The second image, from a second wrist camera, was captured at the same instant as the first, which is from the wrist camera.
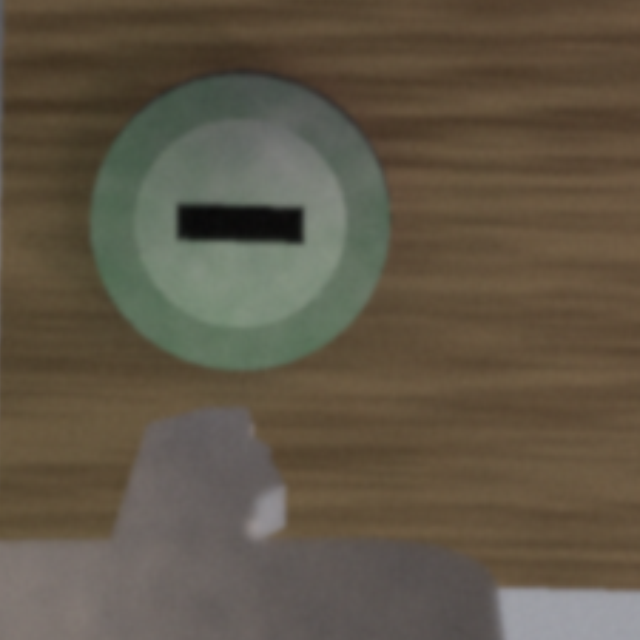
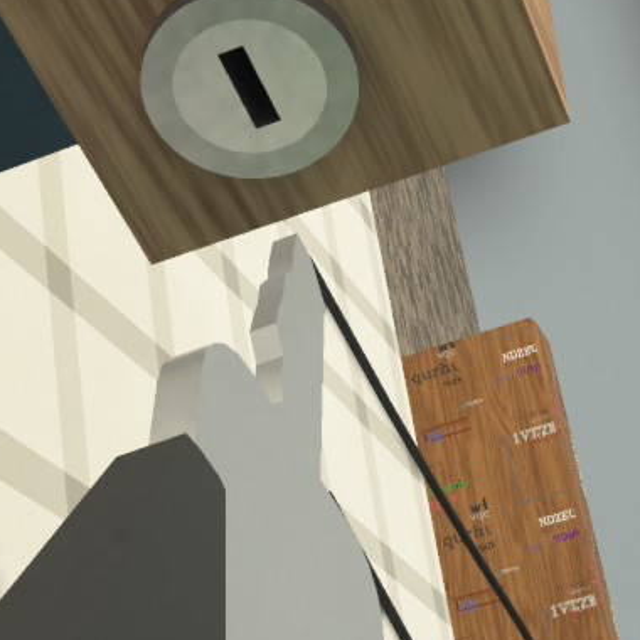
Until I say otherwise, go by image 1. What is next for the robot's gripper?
Shift the gripped key 0.7 mm to the left and 5.4 mm toward the top of the picture. Then push it straight in.
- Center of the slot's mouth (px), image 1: (240, 223)
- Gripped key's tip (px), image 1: (225, 426)
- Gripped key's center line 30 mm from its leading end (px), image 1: (183, 626)
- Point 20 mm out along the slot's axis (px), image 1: (222, 293)
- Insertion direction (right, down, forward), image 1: [-0.02, -0.09, 1.00]
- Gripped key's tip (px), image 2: (291, 248)
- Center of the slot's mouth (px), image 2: (249, 87)
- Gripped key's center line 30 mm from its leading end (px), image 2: (277, 529)
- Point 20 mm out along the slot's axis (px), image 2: (237, 216)
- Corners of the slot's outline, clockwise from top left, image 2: (217, 54), (242, 45), (281, 119), (256, 128)
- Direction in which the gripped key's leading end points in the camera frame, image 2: [0.02, -0.64, 0.77]
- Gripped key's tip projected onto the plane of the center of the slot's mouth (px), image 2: (300, 59)
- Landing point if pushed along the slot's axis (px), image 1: (251, 304)

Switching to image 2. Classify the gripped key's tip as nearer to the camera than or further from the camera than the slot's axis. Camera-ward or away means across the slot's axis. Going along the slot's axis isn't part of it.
Nearer

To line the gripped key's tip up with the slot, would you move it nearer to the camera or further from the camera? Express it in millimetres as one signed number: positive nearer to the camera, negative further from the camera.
-3.3
